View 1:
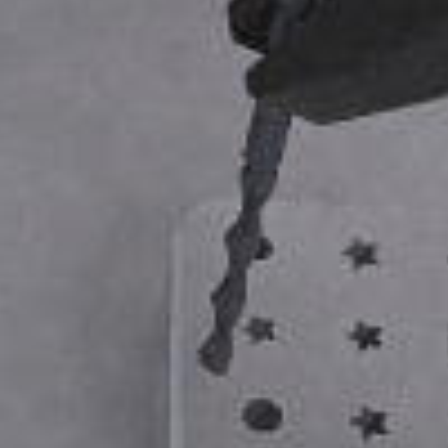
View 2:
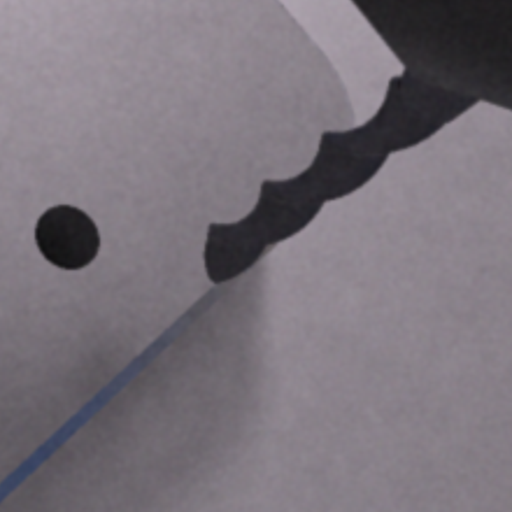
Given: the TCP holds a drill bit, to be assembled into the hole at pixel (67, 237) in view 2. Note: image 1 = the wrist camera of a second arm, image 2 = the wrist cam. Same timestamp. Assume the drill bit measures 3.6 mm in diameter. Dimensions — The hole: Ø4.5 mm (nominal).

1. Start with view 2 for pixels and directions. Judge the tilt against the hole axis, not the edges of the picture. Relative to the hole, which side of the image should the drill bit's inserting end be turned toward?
Left
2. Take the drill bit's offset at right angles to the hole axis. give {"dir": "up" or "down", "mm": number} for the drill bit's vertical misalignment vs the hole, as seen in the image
{"dir": "down", "mm": 4}
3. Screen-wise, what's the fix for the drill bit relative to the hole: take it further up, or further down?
Take it further up on the screen.
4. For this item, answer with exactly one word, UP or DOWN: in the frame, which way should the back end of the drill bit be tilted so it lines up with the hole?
UP
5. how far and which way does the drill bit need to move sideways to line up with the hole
6 mm left
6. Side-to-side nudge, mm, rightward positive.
-6 mm
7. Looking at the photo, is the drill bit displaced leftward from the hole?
No
